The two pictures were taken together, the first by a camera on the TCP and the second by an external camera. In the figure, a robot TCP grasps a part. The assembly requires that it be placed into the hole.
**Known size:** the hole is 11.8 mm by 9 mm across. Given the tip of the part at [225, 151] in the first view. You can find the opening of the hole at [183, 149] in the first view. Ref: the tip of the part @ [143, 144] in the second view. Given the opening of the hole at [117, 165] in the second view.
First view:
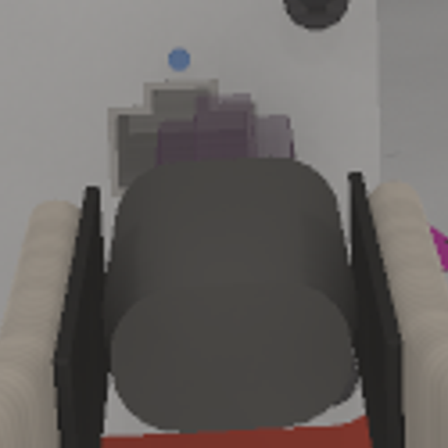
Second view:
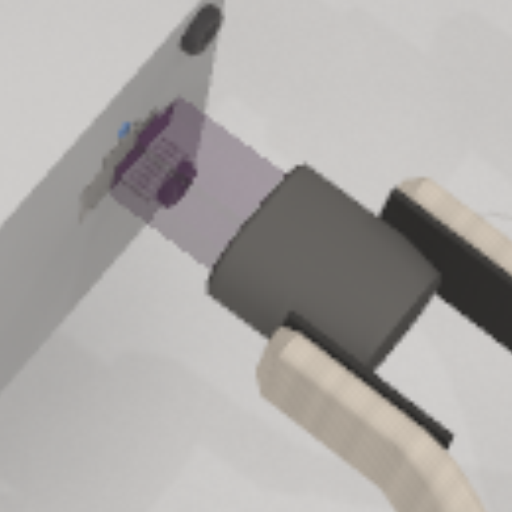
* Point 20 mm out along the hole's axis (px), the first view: [177, 239]
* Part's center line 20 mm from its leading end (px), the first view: [228, 255]
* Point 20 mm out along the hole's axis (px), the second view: [266, 270]
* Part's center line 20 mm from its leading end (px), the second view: [290, 253]
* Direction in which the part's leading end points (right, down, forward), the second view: [-0.78, -0.57, 0.26]
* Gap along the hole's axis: 0.6 mm
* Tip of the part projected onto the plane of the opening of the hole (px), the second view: [138, 141]
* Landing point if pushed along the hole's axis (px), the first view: [225, 149]

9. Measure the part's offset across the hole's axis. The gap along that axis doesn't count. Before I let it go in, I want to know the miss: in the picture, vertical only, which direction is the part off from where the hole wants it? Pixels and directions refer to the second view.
Up

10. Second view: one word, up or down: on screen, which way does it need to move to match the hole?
down

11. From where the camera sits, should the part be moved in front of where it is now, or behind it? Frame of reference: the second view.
in front

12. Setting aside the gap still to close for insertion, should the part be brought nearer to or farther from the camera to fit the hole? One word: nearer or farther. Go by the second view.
nearer

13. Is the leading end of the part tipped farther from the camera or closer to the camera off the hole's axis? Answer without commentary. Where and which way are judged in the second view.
Closer

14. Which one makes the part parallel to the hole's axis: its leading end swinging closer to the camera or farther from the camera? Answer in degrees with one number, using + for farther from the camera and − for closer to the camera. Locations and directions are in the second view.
3

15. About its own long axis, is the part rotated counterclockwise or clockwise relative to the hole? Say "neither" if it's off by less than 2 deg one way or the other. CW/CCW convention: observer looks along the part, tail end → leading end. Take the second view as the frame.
neither
